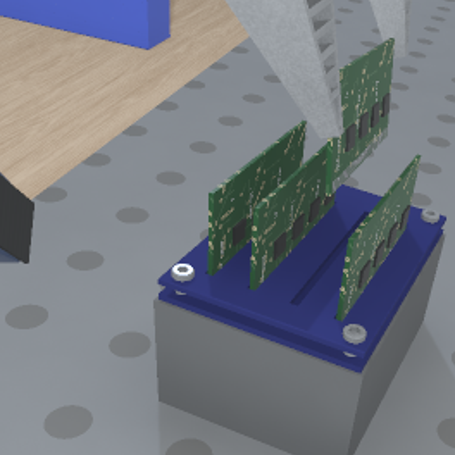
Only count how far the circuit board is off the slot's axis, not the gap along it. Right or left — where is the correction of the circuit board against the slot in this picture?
Left
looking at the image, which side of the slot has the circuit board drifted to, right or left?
right
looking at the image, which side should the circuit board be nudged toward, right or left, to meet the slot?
left
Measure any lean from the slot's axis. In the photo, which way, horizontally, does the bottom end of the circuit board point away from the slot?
Right
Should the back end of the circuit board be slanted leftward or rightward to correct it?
It should be slanted rightward.
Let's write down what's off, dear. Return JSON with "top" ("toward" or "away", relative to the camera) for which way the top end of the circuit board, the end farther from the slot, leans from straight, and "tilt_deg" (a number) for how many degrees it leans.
{"top": "away", "tilt_deg": 7}
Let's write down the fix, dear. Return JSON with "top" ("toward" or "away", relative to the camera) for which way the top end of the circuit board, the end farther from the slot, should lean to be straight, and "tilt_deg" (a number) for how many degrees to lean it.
{"top": "toward", "tilt_deg": 7}
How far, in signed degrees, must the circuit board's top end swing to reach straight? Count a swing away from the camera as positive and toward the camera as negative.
-7°
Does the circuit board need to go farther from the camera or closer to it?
Closer to the camera, by 13.8 mm.
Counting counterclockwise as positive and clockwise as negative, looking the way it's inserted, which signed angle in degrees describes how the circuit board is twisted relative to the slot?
3°
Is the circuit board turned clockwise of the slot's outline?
No.
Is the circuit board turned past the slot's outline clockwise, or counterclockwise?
counterclockwise
